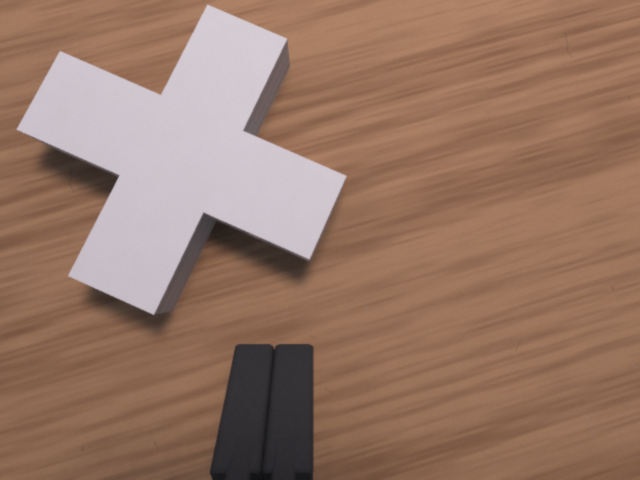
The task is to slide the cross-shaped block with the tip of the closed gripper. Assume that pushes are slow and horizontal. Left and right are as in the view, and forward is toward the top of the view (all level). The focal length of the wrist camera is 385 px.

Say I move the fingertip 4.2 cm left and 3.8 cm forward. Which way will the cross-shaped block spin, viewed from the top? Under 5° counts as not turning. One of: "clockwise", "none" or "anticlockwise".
clockwise

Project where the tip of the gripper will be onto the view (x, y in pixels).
(131, 222)
